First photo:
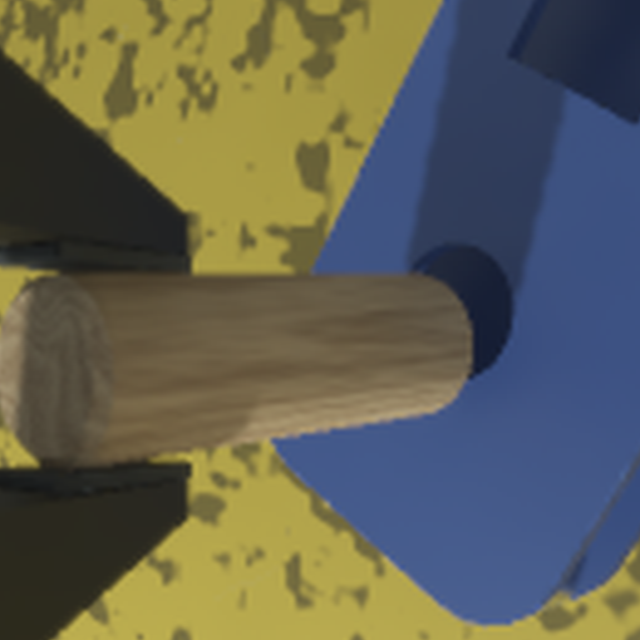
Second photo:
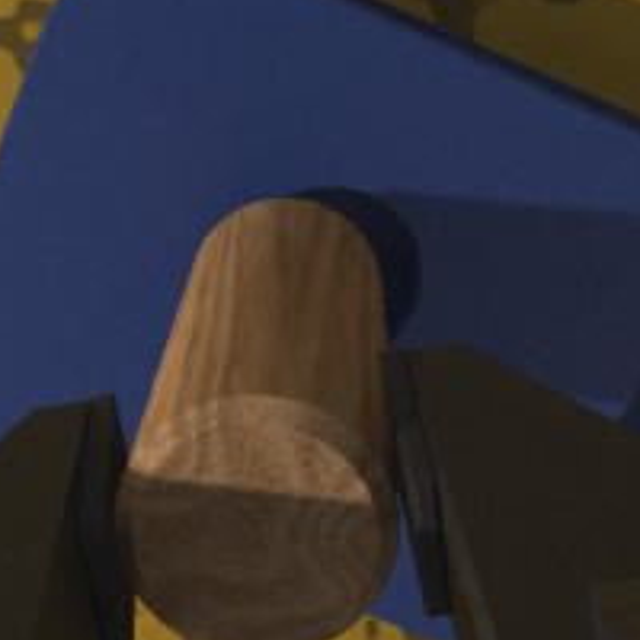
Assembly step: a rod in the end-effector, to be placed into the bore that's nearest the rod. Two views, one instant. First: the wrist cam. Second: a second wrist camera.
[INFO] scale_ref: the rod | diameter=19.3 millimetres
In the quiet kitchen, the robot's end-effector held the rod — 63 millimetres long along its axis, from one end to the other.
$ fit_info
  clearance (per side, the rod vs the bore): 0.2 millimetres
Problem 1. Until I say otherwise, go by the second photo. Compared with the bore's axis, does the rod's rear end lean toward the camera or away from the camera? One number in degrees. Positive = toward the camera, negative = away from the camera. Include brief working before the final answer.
If it were straight, the rod would be seen about 15° from end-on
It's seen about 15° from end-on
Its rear end leans 15 - 15 = 0°
Final answer: 0
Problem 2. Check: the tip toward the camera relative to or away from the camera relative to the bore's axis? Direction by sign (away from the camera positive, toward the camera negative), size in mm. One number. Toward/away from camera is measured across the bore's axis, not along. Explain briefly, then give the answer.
The second photo: tip at (285, 289), bore at (329, 279)
The first photo: tip at (419, 343), bore at (453, 312)
Let g be the gap along the axis, d the offset away from the second photo's camera, and s the offset to the right in the second photo
s ≈ -4.6 mm
In the second photo it looks 0.1 mm out along the axis: 0.26 g + 0.96 d + 0.05 s = 0.1
In the first photo it looks 4.4 mm out along the axis: 0.54 g - 0.83 d + 0.08 s = 4.4
Solving: g = 6.6 mm, d = -1.4 mm
Final answer: -1.4
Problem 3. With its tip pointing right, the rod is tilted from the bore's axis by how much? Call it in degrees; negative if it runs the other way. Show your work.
Tip at (285, 289)
50 mm back along its center line: (263, 469)
If it were straight, that would be at (305, 470)
The difference has a component of 41.4 px left
At about 13.61 px/mm, that's 41.4 / 13.61 = 3.0 mm
Its rear end leans asin(3.0 / 50) = 3° that way, so its tip points right
Final answer: +3
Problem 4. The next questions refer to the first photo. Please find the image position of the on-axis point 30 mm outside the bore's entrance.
(317, 302)
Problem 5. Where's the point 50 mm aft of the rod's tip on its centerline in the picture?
(140, 365)
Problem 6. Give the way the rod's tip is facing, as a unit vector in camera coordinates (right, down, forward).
[0.64, -0.06, 0.77]
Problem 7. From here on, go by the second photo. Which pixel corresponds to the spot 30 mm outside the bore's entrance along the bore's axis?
(347, 367)
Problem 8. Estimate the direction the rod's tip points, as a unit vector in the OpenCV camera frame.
[0.08, -0.37, 0.93]
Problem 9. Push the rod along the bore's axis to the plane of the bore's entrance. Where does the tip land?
(283, 272)
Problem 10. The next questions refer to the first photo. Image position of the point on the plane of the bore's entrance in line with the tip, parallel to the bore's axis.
(445, 344)
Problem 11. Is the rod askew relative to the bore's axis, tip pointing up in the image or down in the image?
up
